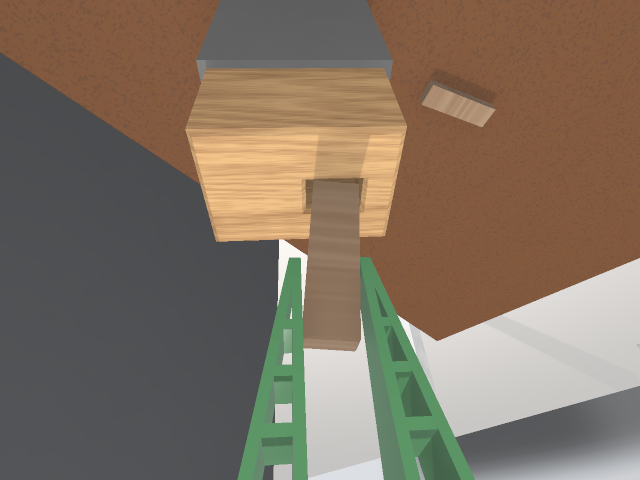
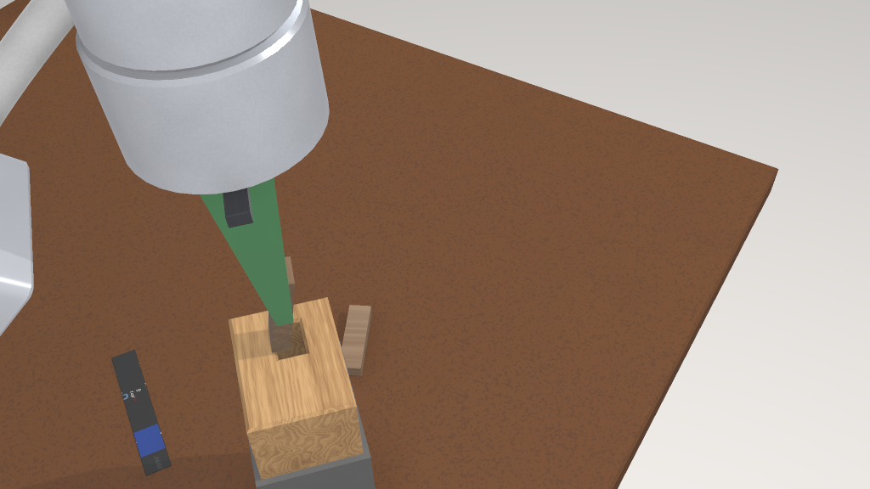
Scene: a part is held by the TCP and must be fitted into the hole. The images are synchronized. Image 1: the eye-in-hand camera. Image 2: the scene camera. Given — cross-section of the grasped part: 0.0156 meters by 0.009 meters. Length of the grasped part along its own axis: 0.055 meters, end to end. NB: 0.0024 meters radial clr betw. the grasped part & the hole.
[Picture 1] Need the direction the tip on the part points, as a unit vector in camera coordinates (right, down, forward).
[0.04, -0.82, 0.57]
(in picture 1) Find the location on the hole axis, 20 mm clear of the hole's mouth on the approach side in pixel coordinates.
(339, 236)
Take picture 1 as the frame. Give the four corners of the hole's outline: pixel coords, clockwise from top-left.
(305, 182), (364, 180), (360, 209), (306, 211)
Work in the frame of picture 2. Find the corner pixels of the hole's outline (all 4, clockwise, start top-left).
(271, 326), (298, 320), (306, 351), (277, 358)
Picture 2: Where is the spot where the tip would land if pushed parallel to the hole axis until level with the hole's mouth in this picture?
(279, 340)
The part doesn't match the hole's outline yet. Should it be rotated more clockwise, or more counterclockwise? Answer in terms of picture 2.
It should be rotated more counterclockwise.
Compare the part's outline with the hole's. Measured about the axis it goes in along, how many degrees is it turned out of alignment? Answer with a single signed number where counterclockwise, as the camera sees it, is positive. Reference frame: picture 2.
-3 degrees
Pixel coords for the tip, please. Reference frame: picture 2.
(279, 338)
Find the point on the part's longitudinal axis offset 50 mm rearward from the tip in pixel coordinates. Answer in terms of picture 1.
(330, 326)
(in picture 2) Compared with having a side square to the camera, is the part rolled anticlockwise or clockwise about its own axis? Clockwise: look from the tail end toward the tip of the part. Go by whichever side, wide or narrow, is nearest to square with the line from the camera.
anticlockwise
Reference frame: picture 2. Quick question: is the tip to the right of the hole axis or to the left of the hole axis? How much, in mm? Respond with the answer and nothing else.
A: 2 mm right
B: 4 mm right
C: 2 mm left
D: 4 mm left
D
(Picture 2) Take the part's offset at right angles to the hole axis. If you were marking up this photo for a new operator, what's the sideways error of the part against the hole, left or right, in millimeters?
Left, 4 mm
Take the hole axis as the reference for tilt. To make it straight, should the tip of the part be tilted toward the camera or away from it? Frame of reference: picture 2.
The tip should be tilted 6° toward the camera.
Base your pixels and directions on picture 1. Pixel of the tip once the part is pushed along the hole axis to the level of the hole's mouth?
(334, 187)
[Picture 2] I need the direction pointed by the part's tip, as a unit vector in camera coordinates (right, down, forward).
[-0.16, 0.63, 0.76]
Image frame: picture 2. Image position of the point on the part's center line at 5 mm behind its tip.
(279, 333)
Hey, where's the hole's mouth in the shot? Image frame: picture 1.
(334, 196)
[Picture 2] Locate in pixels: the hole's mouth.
(288, 338)
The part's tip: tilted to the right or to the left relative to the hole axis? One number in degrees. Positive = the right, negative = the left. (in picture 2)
-9
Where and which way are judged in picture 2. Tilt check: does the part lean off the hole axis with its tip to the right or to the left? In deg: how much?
left, 9°
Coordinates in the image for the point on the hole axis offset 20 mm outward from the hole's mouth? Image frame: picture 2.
(282, 313)
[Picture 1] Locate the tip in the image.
(335, 189)
